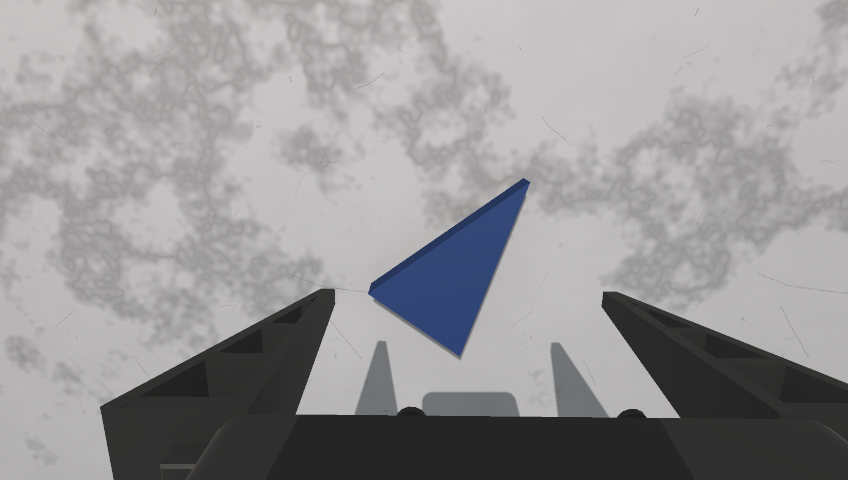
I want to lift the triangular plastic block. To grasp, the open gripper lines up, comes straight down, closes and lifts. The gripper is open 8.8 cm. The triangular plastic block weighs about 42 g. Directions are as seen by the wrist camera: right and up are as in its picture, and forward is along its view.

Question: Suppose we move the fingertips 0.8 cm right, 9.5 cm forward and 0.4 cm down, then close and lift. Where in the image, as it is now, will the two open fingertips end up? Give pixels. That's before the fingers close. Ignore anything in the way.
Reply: (383, 282) and (550, 283)

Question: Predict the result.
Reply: A finger hits the triangular plastic block on the way in.

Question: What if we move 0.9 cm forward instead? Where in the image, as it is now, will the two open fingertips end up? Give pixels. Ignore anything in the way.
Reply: (341, 294) and (593, 296)

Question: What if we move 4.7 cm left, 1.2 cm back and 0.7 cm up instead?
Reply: (174, 276) and (463, 279)

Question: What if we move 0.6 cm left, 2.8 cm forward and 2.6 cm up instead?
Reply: (333, 219) and (560, 222)

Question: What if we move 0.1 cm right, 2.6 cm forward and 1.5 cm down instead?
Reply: (350, 326) and (578, 328)
